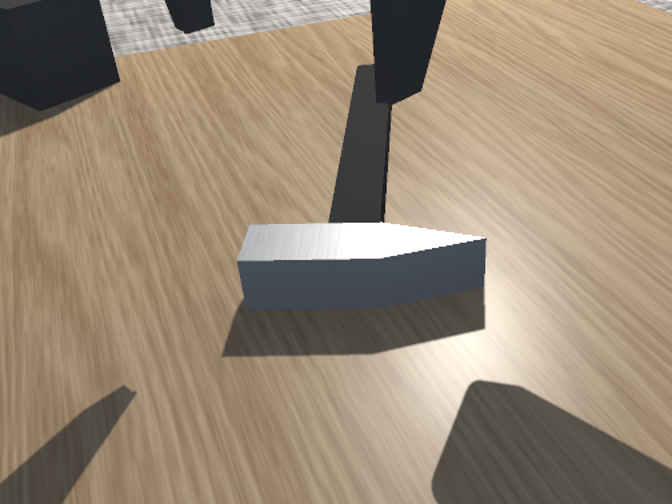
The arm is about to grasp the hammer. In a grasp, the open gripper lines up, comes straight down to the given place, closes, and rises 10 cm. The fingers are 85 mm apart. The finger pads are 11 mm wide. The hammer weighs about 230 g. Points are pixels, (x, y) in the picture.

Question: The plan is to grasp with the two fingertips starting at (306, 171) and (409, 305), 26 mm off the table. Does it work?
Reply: No
